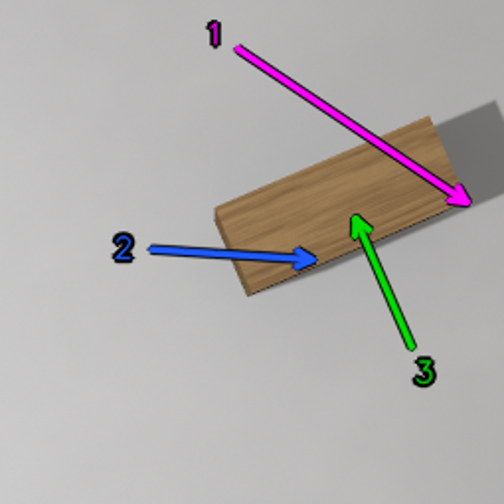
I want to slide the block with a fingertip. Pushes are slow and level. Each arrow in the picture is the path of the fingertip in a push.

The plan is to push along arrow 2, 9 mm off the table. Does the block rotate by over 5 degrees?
Yes.
